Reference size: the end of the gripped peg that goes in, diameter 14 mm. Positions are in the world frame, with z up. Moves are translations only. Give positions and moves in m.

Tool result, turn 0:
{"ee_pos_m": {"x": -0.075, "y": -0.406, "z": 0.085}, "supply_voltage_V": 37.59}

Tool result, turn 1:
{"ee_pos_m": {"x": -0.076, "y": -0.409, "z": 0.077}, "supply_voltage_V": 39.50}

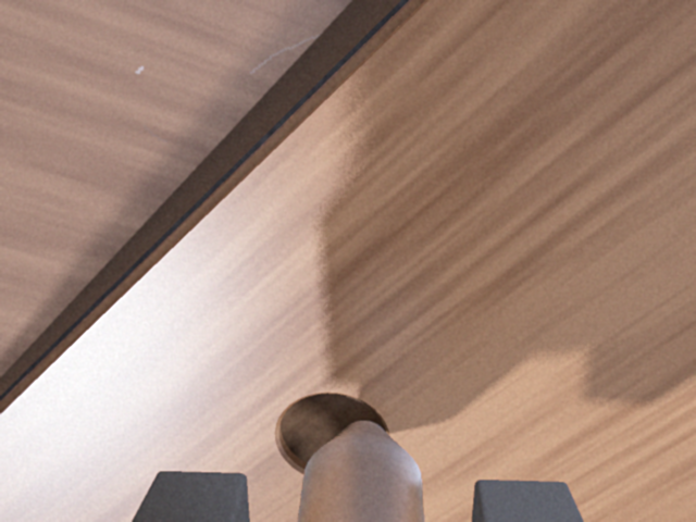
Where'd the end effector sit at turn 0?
{"x": -0.075, "y": -0.406, "z": 0.085}
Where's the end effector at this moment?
{"x": -0.076, "y": -0.409, "z": 0.077}
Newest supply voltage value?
39.50 V
